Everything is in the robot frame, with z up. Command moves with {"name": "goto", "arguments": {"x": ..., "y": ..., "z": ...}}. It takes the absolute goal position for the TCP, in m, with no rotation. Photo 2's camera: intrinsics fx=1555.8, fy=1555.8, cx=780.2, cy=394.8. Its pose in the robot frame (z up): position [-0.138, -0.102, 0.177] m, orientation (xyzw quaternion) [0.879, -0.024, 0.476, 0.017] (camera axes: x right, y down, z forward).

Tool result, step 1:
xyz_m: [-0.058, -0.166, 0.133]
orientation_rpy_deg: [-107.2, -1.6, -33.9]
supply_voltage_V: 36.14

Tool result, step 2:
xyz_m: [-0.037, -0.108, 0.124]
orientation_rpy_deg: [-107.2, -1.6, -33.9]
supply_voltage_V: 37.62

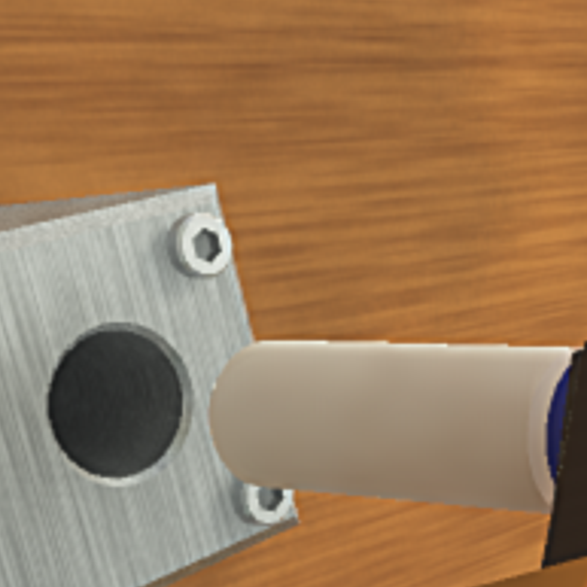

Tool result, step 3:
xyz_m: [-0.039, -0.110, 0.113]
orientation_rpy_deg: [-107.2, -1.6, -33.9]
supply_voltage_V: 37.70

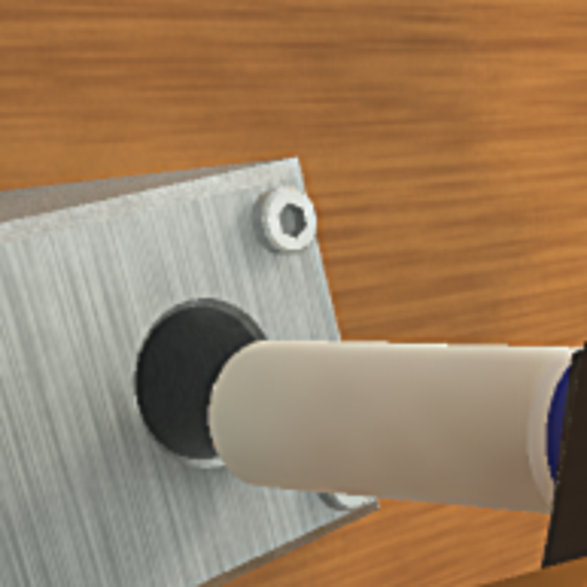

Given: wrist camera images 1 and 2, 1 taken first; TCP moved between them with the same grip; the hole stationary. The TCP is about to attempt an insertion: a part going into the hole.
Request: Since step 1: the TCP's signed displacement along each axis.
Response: [0.019, 0.056, -0.020]

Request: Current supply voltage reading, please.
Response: 37.70 V
